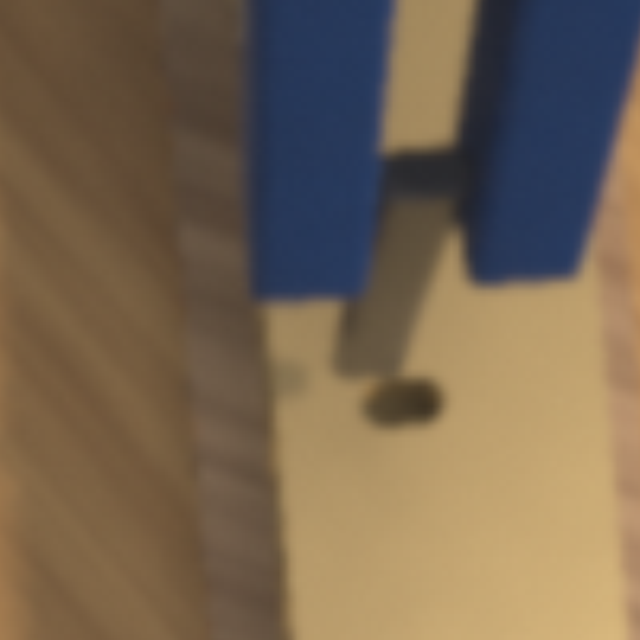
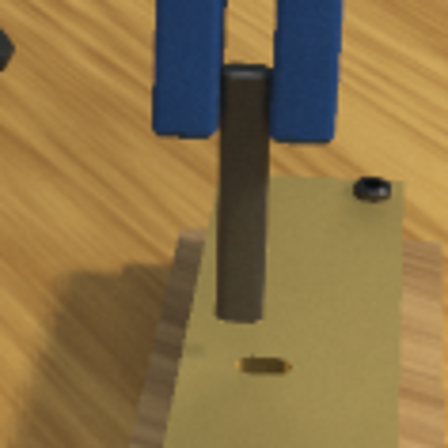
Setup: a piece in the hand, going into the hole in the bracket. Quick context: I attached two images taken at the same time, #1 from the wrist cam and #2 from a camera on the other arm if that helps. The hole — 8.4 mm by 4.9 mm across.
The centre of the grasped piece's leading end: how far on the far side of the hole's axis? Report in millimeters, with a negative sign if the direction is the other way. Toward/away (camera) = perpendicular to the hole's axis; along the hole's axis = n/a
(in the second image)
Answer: 2.2
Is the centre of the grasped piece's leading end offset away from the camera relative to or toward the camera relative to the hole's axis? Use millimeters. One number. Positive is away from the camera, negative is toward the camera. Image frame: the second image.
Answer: 2.2
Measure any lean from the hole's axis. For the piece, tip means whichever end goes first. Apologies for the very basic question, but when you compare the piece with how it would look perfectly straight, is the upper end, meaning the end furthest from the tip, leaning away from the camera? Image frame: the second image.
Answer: No
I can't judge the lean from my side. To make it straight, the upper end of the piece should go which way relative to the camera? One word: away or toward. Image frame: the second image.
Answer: away
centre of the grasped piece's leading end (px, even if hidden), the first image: (367, 360)
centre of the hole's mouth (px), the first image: (402, 402)
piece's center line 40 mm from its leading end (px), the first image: (422, 179)
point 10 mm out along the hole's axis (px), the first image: (414, 366)
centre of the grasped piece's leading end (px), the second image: (239, 318)
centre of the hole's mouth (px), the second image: (264, 366)
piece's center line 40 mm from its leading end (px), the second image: (246, 76)
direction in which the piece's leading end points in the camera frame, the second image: [0.01, 0.83, 0.56]
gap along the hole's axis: 7.0 mm
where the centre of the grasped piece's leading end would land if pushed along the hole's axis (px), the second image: (238, 357)
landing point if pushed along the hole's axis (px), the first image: (360, 385)
